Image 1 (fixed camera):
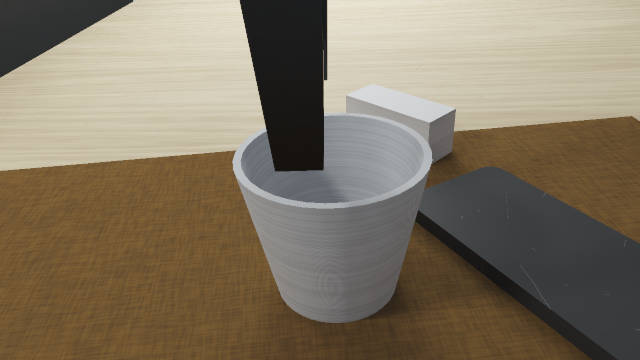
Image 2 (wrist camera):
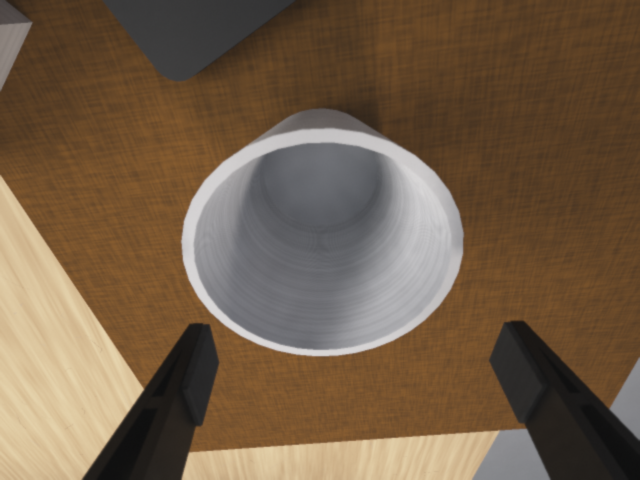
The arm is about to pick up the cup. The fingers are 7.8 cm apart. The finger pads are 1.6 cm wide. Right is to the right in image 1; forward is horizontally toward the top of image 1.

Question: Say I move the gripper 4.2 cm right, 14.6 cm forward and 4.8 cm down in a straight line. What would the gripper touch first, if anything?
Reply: The cup
